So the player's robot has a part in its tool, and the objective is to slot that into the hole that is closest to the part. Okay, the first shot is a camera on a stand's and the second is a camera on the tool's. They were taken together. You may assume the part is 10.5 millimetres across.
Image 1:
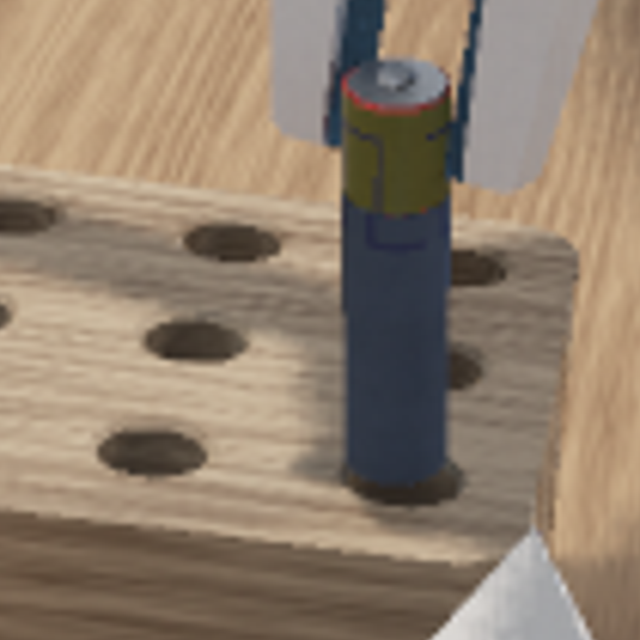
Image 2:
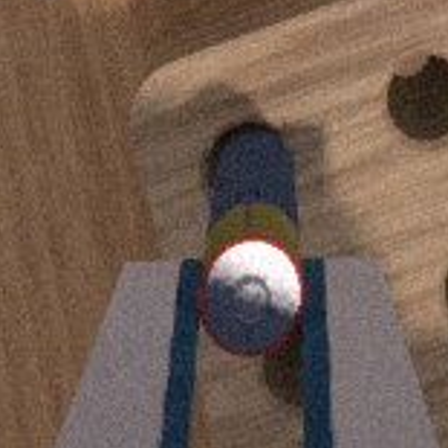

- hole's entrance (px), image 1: [403, 476]
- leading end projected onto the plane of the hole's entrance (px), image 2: [255, 168]
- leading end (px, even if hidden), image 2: [255, 174]
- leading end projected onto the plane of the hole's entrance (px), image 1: [393, 473]
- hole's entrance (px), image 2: [247, 169]
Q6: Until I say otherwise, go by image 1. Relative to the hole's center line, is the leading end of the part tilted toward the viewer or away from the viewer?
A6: away
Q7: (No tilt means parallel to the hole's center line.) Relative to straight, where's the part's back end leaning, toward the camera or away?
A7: It's leaning toward the camera.
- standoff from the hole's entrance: 1.9 mm
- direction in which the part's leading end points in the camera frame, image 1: [-0.01, 0.85, 0.53]
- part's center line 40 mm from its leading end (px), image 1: [397, 117]
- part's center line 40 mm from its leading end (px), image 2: [251, 282]
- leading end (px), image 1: [395, 457]
